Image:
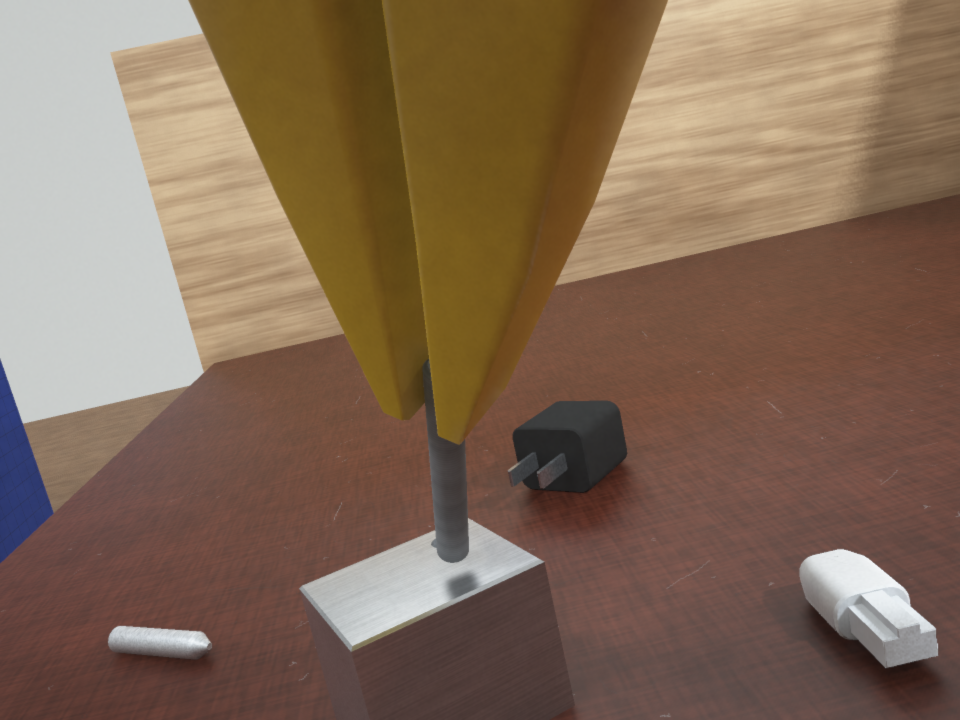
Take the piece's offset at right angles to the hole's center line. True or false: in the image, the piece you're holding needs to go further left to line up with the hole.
True
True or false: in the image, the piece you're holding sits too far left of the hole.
False
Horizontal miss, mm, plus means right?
1 mm
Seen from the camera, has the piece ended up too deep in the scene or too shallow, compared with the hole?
Too shallow
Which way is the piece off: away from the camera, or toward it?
toward
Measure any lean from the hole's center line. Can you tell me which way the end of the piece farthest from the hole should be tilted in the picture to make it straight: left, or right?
Left
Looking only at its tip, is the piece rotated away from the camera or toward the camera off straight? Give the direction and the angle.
Away from the camera, 30.5°
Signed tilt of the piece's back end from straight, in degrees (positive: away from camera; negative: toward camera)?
-30.5°
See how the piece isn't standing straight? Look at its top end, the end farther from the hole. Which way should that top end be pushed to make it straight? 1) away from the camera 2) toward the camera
1
